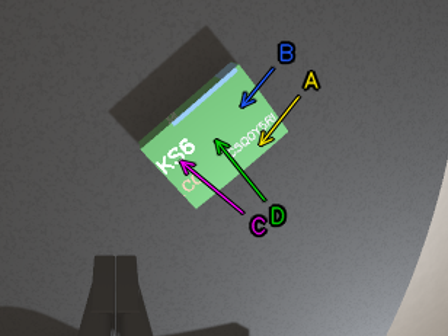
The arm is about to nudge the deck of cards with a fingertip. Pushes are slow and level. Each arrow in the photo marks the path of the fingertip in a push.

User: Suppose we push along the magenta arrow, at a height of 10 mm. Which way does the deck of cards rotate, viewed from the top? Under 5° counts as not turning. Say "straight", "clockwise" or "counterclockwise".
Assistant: clockwise
